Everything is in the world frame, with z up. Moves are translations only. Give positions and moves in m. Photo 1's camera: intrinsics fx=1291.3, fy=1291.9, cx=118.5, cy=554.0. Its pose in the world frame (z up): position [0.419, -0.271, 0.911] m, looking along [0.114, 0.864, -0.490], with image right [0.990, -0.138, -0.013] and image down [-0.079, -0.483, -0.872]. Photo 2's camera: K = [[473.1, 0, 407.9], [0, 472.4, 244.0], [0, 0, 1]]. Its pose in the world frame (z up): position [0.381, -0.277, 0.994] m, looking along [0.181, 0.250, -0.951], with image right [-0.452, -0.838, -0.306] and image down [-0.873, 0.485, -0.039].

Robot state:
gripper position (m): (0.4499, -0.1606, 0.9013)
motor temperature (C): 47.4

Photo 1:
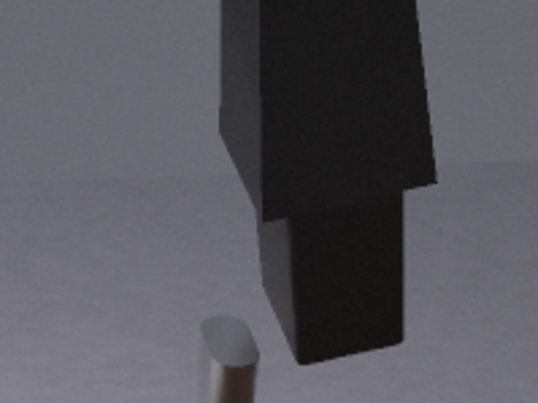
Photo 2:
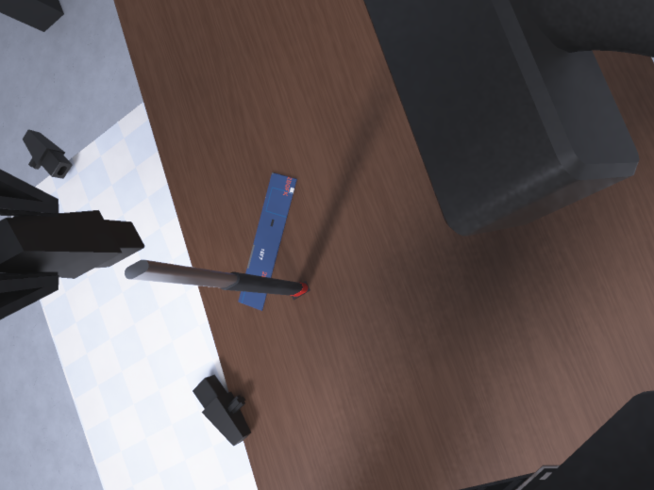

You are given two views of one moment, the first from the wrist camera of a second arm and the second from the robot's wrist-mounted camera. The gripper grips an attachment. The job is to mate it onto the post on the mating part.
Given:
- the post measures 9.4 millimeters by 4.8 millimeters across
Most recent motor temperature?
47.4 C
